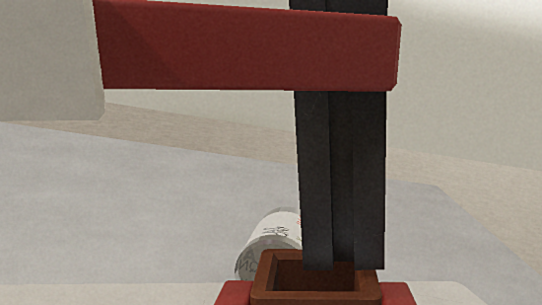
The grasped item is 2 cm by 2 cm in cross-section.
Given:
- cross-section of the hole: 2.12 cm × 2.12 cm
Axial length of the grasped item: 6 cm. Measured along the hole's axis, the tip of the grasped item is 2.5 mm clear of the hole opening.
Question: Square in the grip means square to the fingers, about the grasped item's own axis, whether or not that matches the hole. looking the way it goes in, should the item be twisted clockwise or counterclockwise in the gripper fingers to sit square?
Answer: counterclockwise
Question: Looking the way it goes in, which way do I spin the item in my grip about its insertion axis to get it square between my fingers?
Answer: Counterclockwise
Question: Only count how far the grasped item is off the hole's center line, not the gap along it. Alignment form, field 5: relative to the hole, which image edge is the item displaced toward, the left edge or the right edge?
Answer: Right edge
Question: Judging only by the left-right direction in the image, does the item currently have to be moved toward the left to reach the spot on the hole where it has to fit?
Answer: Yes
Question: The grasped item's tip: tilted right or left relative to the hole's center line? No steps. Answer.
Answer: Right
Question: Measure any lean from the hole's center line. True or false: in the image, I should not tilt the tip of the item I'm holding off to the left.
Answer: False
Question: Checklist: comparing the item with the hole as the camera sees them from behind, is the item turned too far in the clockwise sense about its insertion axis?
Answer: Yes
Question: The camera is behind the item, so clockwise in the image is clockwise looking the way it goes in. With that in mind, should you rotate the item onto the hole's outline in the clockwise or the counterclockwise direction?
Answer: Rotate it in the counterclockwise direction.
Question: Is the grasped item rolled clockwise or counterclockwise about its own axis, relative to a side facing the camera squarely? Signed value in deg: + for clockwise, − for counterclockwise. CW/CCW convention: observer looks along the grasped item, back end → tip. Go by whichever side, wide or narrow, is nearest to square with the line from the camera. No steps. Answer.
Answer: 2
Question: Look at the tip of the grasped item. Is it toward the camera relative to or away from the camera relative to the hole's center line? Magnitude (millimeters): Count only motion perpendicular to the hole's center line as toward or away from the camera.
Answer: 5.0 mm away
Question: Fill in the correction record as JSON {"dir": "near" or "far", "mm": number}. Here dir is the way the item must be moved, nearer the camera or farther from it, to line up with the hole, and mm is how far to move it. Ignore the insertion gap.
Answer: {"dir": "near", "mm": 5.0}
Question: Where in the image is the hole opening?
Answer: [316, 270]
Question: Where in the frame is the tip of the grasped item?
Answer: [345, 254]
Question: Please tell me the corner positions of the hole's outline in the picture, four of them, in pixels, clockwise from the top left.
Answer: [278, 254], [355, 255], [361, 289], [271, 288]
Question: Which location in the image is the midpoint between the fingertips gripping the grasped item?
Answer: [359, 51]
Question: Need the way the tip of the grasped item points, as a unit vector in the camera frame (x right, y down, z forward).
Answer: [0.03, 0.92, 0.39]
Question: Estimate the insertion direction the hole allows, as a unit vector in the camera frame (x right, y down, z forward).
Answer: [-0.02, 0.92, 0.40]
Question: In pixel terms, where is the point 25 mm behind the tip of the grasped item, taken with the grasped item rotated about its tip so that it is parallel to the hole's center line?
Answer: [348, 159]
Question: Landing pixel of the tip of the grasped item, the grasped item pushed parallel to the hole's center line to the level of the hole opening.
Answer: [344, 263]
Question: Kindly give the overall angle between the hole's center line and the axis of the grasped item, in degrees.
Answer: 3
